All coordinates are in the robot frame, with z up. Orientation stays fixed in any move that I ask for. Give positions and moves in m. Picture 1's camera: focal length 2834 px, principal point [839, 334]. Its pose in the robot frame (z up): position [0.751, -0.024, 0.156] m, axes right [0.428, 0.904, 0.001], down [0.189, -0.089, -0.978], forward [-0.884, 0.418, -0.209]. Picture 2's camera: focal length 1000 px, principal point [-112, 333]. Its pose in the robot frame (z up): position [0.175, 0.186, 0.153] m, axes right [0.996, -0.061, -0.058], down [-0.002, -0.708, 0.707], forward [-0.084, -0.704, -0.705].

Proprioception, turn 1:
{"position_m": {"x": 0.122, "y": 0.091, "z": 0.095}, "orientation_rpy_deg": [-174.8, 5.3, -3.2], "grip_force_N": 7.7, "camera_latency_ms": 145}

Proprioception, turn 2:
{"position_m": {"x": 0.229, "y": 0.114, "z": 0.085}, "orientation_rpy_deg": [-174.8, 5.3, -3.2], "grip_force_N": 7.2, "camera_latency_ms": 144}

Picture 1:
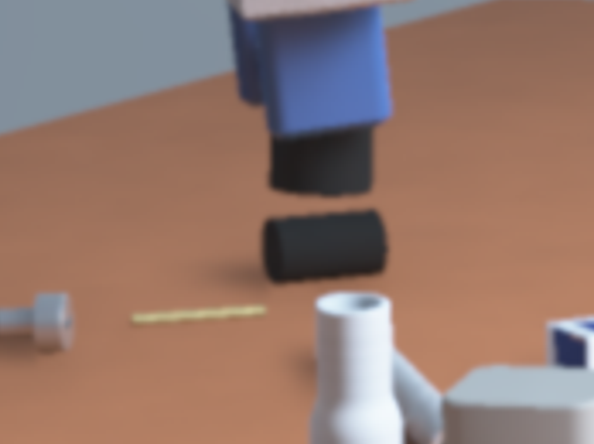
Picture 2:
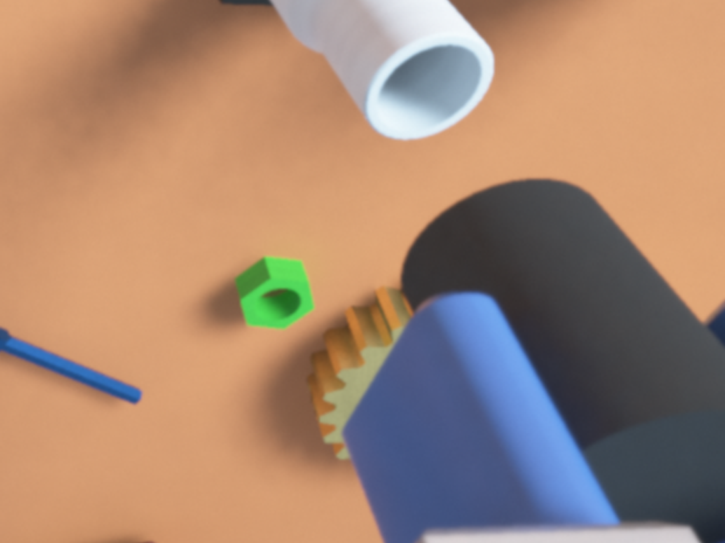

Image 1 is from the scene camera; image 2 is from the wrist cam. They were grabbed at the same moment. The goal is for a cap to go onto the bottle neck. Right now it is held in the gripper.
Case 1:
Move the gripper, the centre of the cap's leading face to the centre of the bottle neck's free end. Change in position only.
{"x": -0.002, "y": 0.006, "z": -0.023}
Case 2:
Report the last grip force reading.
7.2 N
